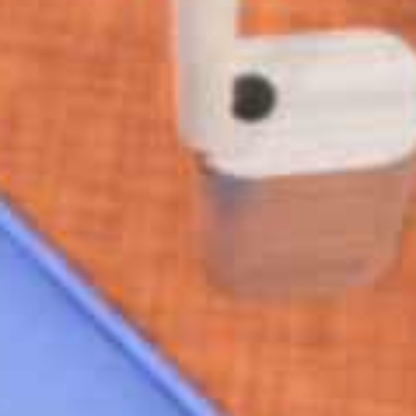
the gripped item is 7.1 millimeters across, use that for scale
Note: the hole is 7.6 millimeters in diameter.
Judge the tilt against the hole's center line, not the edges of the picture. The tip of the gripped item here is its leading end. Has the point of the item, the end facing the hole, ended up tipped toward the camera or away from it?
Away from it

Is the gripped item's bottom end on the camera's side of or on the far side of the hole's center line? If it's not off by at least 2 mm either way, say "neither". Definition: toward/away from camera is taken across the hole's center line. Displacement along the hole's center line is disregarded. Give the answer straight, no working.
Camera's side

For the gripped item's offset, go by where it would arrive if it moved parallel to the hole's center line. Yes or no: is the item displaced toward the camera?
Yes

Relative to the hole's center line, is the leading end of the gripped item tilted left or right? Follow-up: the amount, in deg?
Left, 1°

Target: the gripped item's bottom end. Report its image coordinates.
[203, 171]

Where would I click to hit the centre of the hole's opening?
[250, 97]

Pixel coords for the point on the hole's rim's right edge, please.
[276, 97]

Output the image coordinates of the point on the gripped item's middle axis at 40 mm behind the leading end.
[204, 45]

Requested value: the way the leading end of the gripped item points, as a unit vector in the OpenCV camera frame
[-0.02, 0.14, 0.99]

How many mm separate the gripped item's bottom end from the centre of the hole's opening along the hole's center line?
0 mm

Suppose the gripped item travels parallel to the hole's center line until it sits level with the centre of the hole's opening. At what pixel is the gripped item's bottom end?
[203, 172]
